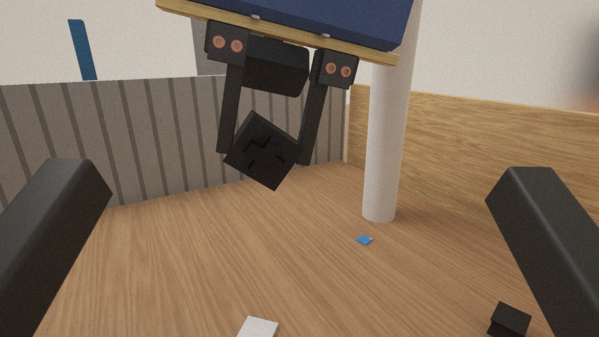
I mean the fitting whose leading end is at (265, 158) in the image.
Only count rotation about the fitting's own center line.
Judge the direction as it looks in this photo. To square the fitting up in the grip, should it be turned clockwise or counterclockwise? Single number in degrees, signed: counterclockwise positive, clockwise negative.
24
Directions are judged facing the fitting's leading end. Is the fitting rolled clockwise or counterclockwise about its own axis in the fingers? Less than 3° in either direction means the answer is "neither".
Clockwise
